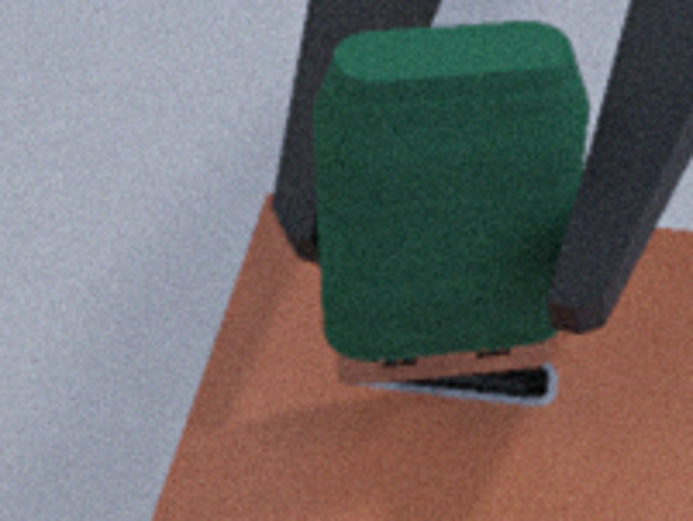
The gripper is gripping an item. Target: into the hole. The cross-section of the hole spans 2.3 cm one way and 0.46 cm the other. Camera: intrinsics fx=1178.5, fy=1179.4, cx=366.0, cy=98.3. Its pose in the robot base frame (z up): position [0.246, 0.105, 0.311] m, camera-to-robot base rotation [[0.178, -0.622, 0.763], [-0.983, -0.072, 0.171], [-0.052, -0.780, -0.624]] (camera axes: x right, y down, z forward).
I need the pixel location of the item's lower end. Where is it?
x=442, y=363
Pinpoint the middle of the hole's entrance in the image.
x=446, y=372
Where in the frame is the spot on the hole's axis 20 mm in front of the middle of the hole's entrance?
x=444, y=248
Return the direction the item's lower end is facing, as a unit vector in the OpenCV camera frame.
[0.01, 0.82, 0.57]
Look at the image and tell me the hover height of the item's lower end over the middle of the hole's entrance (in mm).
7.2
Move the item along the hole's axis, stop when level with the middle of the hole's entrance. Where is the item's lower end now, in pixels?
x=443, y=405
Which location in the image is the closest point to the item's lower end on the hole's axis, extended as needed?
x=445, y=330
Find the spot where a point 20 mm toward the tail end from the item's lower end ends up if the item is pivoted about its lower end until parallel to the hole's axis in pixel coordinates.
x=439, y=229
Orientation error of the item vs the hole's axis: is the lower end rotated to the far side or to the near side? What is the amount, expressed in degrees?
4 deg to the near side
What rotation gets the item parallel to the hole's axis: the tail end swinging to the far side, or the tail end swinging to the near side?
near side
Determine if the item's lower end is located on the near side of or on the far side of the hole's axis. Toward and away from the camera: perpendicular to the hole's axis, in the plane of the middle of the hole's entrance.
near side
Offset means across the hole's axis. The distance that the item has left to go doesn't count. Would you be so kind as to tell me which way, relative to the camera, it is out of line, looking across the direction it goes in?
Toward the camera
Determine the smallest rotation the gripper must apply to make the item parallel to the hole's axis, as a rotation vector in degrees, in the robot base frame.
[-2, -4, 0]
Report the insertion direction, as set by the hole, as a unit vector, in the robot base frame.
[0.00, 0.00, -1.00]
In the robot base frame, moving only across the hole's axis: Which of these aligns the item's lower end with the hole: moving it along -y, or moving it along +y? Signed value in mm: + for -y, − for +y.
-0.2
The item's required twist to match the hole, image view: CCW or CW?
CW
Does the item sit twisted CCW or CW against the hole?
It sits twisted 18° CCW.
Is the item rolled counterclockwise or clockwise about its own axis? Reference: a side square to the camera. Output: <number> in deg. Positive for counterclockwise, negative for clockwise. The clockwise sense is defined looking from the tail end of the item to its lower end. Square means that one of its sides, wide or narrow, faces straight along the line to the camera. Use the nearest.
+12
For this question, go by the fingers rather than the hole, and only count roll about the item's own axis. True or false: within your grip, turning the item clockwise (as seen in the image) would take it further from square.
False
